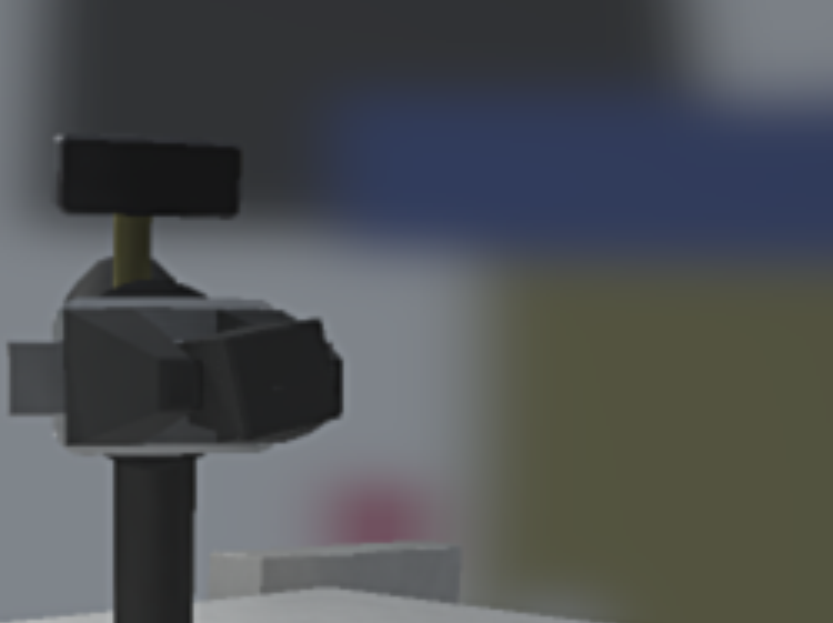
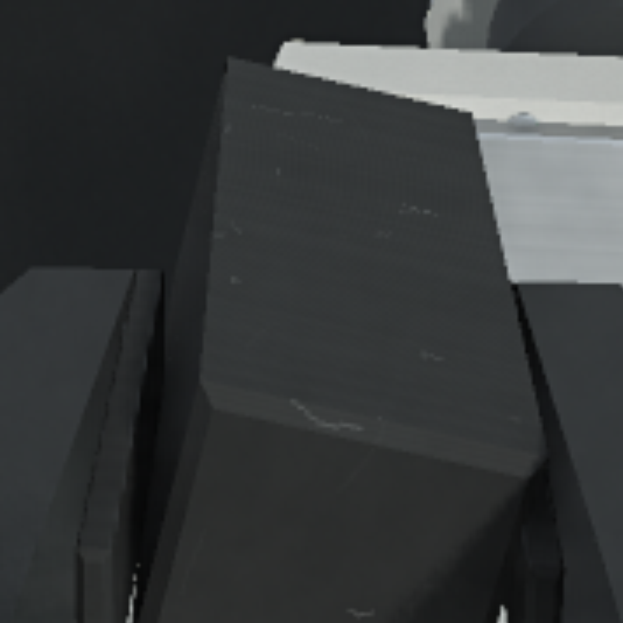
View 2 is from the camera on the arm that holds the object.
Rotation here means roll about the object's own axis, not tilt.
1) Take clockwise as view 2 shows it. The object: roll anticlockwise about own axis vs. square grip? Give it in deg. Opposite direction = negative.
-12.7

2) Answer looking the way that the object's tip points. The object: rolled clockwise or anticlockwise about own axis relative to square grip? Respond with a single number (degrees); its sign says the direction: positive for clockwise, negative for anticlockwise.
12.7

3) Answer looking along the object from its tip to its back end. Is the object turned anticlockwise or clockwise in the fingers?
anticlockwise

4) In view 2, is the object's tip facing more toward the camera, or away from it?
away

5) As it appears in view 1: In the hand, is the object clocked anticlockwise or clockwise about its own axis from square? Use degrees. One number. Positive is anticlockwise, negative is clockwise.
12.7
